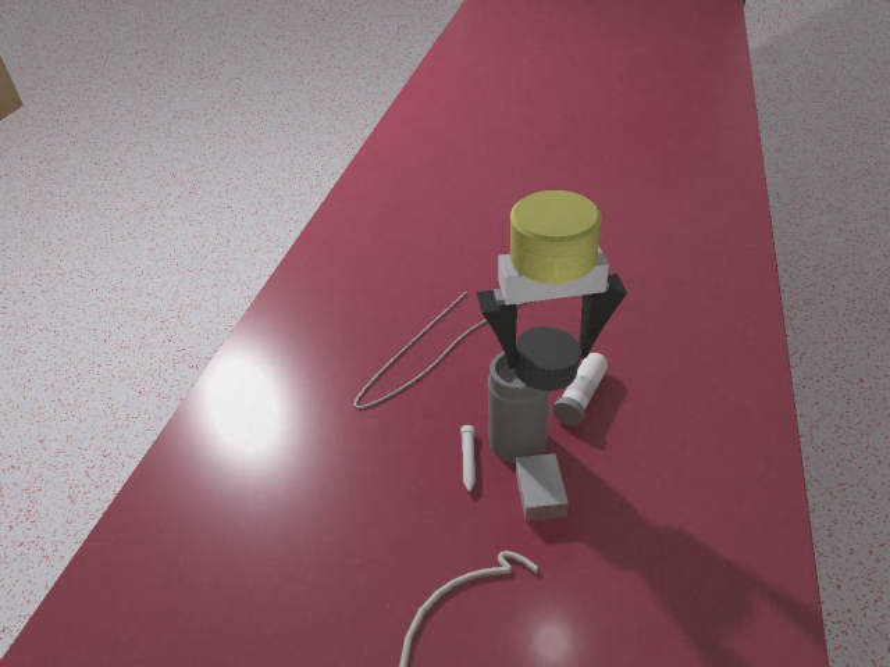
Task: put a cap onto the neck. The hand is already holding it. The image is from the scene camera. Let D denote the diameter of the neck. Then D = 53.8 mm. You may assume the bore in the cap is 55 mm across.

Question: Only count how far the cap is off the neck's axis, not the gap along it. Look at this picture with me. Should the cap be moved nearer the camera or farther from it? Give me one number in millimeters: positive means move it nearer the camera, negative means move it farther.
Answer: -6.0 mm
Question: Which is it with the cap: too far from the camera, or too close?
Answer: Too close to the camera, 6.0 mm.
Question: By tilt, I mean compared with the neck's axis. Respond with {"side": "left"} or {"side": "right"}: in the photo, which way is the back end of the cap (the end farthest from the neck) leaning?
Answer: {"side": "right"}
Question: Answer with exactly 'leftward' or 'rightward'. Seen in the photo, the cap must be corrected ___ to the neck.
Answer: leftward
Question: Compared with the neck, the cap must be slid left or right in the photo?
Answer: Left
